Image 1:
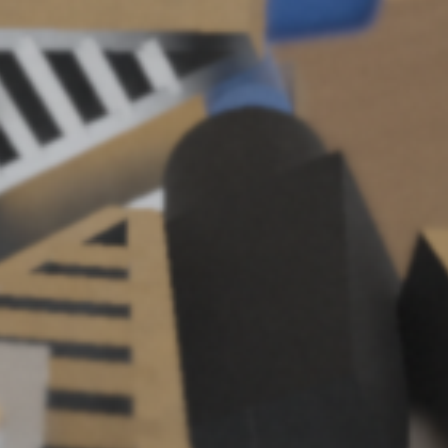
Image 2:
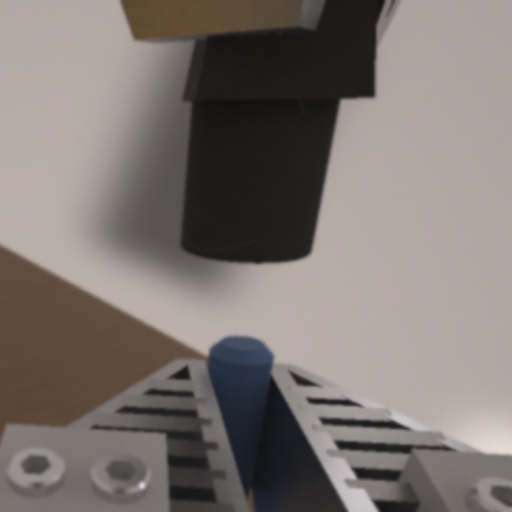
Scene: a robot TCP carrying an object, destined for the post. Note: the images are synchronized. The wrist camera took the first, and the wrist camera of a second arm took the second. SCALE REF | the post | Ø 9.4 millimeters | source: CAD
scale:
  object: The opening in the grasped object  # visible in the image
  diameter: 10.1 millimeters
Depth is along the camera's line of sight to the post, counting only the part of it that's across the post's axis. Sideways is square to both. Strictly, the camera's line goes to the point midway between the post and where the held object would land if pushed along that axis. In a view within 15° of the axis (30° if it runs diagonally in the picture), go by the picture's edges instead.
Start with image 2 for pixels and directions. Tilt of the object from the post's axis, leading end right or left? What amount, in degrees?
1° right

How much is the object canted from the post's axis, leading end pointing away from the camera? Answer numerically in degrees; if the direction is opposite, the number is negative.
2

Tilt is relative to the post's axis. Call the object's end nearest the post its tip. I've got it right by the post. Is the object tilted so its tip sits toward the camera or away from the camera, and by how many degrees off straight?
Tip away from the camera, 2°

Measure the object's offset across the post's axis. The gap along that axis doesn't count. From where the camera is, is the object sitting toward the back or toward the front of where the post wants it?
front

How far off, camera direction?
1.9 mm too close to the camera.
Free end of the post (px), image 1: (251, 128)
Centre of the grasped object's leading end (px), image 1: (245, 179)
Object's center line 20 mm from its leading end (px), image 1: (265, 291)
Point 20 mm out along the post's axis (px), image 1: (275, 220)
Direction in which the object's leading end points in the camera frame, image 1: [0.13, -0.58, 0.80]
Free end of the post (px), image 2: (243, 342)
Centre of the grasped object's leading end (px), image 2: (243, 248)
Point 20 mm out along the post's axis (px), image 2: (265, 198)
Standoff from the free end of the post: 13.8 mm
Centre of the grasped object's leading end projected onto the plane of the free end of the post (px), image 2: (230, 345)
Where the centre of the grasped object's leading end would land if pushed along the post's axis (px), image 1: (231, 119)
